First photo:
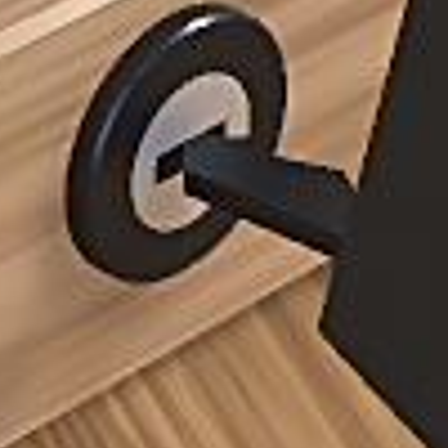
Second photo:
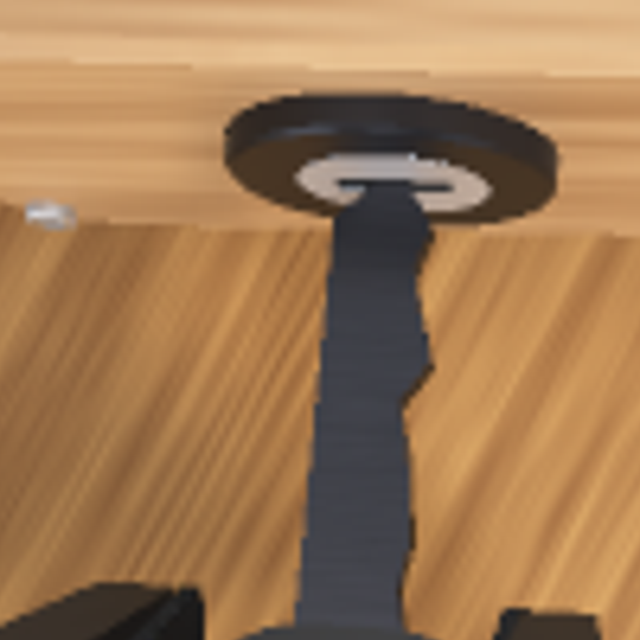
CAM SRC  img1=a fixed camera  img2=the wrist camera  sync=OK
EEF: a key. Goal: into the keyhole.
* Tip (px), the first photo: (194, 152)
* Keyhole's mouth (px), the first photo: (190, 152)
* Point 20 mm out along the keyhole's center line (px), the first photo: (374, 248)
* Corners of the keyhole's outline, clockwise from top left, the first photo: (155, 156), (227, 118), (225, 148), (154, 186)
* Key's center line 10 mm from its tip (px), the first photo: (279, 188)
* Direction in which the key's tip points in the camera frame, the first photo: [-0.62, -0.36, 0.70]
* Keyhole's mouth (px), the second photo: (395, 185)
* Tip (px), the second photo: (394, 189)
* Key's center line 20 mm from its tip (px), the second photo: (371, 448)
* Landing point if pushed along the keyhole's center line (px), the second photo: (394, 184)
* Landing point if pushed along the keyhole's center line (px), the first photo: (190, 151)
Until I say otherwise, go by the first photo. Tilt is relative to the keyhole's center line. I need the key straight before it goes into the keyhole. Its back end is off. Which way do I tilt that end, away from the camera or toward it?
Away from the camera.
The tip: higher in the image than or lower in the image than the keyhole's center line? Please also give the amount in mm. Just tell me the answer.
0.1 mm higher
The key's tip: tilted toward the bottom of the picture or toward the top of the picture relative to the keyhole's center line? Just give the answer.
Down
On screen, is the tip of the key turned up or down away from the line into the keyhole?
down
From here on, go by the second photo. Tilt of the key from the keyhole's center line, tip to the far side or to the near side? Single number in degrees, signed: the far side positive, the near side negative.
7
